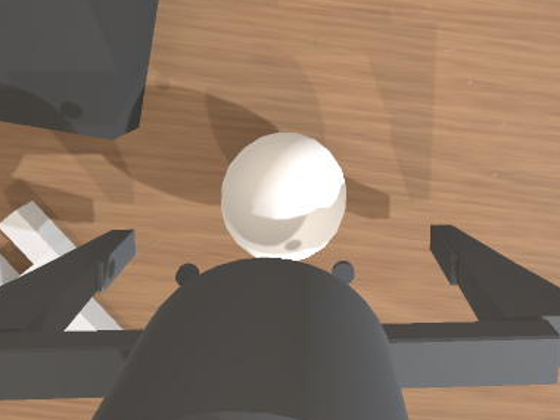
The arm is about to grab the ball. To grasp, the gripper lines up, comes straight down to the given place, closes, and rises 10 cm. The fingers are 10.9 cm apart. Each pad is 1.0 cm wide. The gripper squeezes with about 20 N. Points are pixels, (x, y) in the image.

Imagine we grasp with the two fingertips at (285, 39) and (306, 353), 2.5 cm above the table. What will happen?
It's held firmly, and lifts cleanly.
